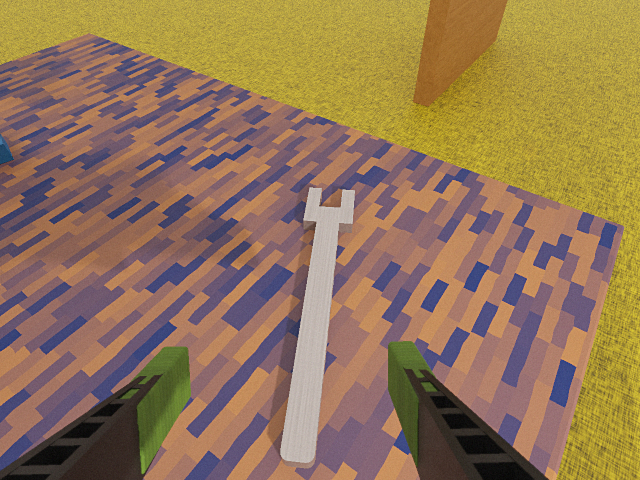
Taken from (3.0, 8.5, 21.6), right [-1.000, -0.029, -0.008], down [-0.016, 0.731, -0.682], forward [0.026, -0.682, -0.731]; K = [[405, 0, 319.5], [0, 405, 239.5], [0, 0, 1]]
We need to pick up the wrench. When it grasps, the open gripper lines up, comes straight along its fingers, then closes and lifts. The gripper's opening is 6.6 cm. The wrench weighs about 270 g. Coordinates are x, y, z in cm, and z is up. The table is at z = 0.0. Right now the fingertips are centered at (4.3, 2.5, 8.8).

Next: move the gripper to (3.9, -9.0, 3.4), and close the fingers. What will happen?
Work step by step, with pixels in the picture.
Open fingertips: (263, 233) and (369, 231)
Their height above the table: 3.4 cm
Way in: clear.
Between the pads: nothing. They close 2.4 cm to the side of it.
Answer: The fingers miss it, and close on air.

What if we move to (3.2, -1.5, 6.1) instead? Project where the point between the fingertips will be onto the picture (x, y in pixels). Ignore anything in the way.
(324, 312)

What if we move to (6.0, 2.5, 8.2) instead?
(242, 375)
